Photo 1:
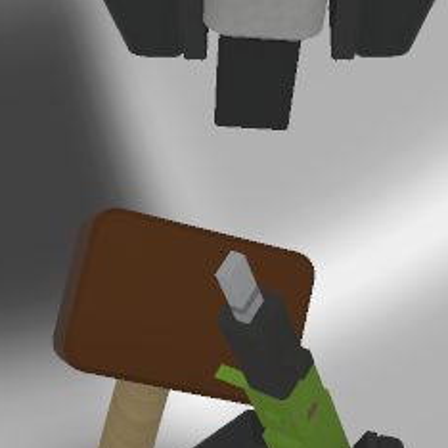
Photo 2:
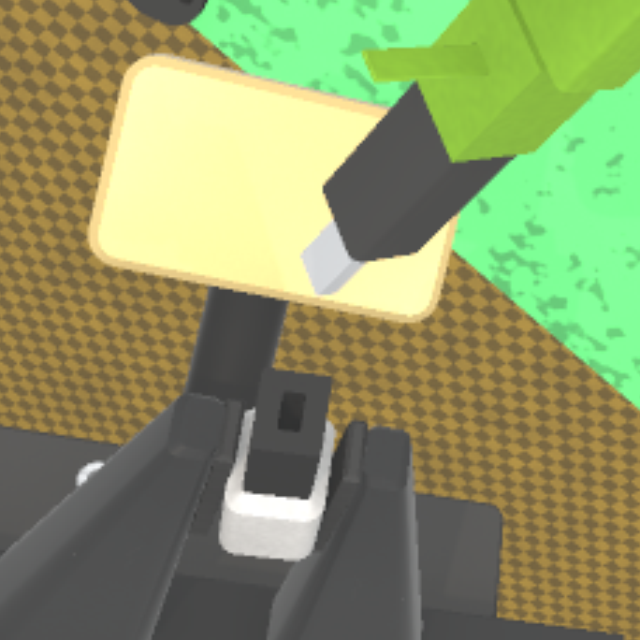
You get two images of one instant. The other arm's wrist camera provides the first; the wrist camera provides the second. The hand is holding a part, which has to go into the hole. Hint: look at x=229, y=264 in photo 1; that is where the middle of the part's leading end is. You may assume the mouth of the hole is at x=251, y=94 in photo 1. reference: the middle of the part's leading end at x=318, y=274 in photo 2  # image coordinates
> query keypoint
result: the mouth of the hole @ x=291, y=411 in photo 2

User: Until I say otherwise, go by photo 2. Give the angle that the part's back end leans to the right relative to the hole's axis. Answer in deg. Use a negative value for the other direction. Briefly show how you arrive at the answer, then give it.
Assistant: Tip at x=318, y=274
30 mm back along its center line: x=523, y=58
If it were straight, that would be at x=369, y=21
The difference has a component of 160.2 px to the right
At about 16.61 px/mm, that's 160.2 / 16.61 = 9.6 mm
Its back end leans asin(9.6 / 30) = 19° that way, so its tip points to the left
=> +19
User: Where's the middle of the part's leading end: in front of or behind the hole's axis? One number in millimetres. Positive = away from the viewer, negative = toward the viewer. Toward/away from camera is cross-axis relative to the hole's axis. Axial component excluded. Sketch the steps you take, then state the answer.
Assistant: Photo 2: tip at x=318, y=274, hole at x=291, y=411
Photo 1: tip at x=229, y=264, hole at x=251, y=94
Let g be the gap along the axis, d the offset away from photo 2's camera, and s the offset to the right in photo 2
s ≈ -0.1 mm
In photo 2 it looks 10.4 mm out along the axis: 0.43 g + 0.9 d = 10.4
In photo 1 it looks 19.1 mm out along the axis: 0.71 g + 0.7 d - 0.07 s = 19.1
Solving: g = 29.3 mm, d = -2.4 mm
=> -2.4
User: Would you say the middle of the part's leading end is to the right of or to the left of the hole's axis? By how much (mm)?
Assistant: 0.1 mm left
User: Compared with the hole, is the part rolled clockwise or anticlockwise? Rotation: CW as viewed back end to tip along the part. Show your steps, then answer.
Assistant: Across its tip, its midline runs from x=309, y=252 to x=326, y=295
Matched to the hole, that would run from x=321, y=253 to x=315, y=294
So it's rolled about 30° anticlockwise
=> Anticlockwise
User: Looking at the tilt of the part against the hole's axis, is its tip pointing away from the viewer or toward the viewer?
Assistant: Toward
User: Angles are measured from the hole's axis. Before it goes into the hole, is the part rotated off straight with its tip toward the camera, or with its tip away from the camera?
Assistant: It's rotated with its tip toward the camera.
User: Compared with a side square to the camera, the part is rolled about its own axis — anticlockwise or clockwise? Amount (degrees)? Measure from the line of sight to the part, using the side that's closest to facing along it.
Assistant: 32° clockwise
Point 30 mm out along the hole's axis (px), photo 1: x=230, y=286
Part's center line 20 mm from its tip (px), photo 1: x=271, y=358
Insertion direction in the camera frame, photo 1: [0.09, -0.62, -0.78]
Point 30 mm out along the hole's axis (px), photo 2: x=326, y=240
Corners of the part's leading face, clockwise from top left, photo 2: x=298, y=254, x=320, y=250, x=337, y=293, x=316, y=297
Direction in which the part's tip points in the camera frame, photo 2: [-0.59, 0.47, 0.66]
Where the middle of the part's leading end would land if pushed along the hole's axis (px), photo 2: x=285, y=439
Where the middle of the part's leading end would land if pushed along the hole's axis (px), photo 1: x=250, y=72
